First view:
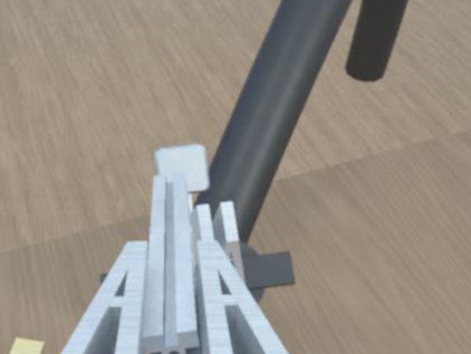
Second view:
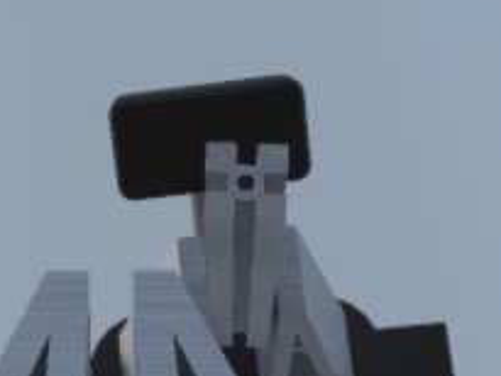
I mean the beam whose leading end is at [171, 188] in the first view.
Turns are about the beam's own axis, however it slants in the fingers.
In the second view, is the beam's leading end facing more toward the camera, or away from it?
toward

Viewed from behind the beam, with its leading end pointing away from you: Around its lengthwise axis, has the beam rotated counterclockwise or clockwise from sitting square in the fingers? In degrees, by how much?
counterclockwise, 9°

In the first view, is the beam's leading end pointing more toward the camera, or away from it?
away

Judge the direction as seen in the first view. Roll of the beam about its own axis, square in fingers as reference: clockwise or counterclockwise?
counterclockwise
